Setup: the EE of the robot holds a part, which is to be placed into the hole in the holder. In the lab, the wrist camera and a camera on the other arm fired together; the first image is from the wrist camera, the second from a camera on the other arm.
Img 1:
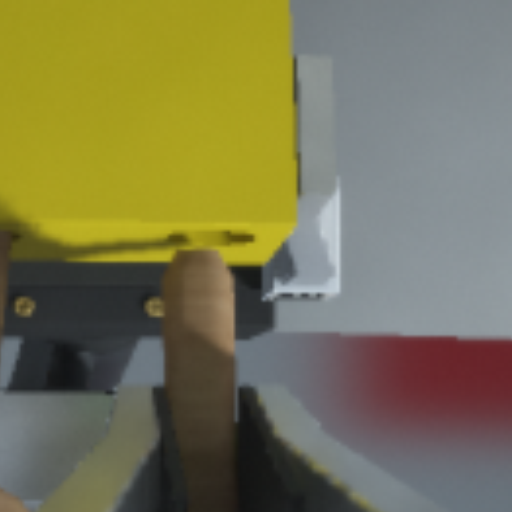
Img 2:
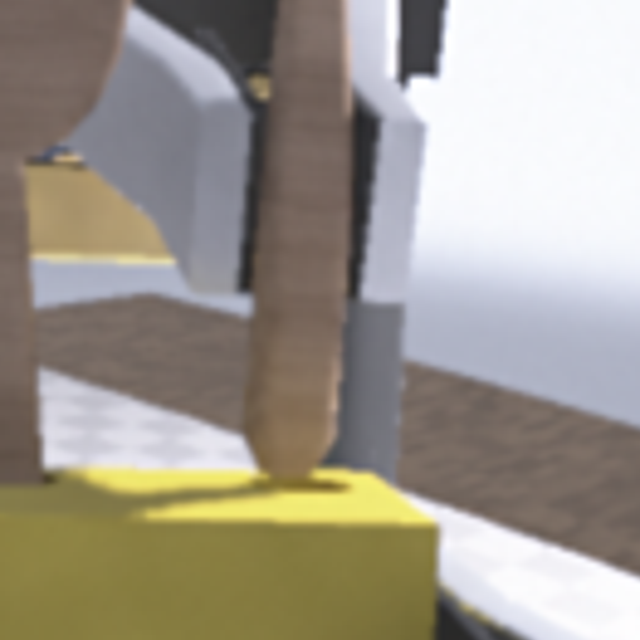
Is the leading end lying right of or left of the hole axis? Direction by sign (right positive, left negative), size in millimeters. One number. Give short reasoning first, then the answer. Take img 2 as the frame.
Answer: Leading end at (284, 472), hole at (297, 484)
Gap along the axis ≈ 1.6 mm
Pushed straight in, it lands at (283, 486)
Its miss has a component of 13.7 px left
Scale that way ≈ 8.78 px/mm
Offset = 13.7 / 8.78 = 1.6 mm
Answer: -1.6
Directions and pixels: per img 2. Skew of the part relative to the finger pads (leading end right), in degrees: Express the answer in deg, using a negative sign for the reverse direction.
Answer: -2
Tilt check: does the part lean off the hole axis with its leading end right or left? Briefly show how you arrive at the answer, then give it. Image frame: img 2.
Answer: Leading end at (284, 472)
50 mm back along its center line: (313, 23)
If it were straight, that would be at (297, 23)
The difference has a component of 16.3 px right
At about 9.11 px/mm, that's 16.3 / 9.11 = 1.8 mm
Its back end leans asin(1.8 / 50) = 2° that way, so its leading end points left
Answer: Left
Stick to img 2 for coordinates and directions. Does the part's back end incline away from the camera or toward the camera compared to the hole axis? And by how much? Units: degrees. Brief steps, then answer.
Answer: If it were straight, the part would be seen about 80° from end-on
It's seen about 79° from end-on
Its back end leans 80 - 79 = 1° toward the camera, so its leading end points away from the camera
Answer: Toward, 1 degree
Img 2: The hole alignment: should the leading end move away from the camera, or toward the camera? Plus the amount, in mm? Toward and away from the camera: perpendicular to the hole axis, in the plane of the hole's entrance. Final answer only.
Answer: Away, 2.1 mm
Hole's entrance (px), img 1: (210, 238)
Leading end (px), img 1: (196, 251)
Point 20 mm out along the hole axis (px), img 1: (211, 376)
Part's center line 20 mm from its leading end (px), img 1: (200, 388)
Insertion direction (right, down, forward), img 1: [0.01, -1.00, 0.07]
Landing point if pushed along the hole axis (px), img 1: (196, 240)
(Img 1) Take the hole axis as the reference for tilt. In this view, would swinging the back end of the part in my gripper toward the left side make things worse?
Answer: No
